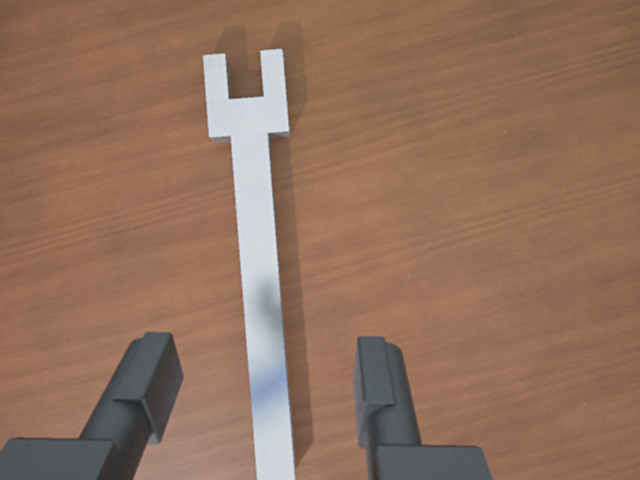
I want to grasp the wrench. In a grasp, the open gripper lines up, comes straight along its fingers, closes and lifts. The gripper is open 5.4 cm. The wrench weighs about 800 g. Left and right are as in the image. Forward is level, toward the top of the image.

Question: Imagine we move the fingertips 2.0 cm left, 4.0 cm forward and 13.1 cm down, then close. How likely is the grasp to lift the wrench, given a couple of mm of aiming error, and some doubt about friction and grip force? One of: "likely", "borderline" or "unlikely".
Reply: likely

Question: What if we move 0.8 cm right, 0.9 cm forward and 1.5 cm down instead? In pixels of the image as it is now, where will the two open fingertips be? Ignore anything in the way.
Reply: [217, 317] and [372, 320]

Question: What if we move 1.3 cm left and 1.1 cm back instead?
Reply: [137, 390] and [313, 393]
